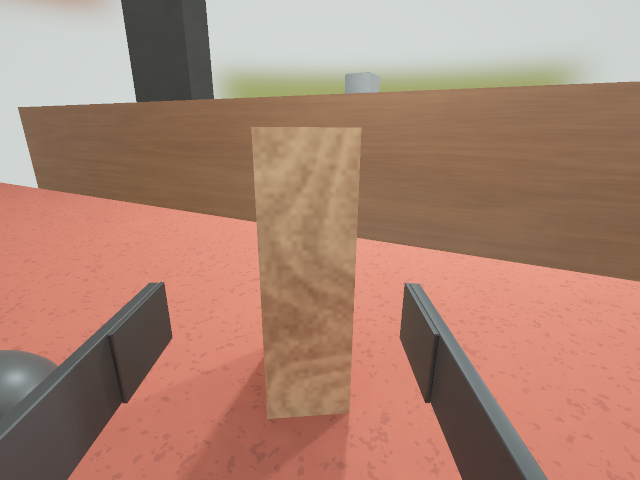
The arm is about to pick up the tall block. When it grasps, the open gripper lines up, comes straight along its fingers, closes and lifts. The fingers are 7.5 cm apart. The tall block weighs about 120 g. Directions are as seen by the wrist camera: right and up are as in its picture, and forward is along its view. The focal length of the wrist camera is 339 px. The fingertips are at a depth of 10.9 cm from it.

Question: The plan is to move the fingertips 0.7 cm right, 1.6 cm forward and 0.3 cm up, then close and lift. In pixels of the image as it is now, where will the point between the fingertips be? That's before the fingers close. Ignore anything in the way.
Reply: (308, 292)

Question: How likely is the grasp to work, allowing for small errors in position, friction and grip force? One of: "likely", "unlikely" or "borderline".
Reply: borderline
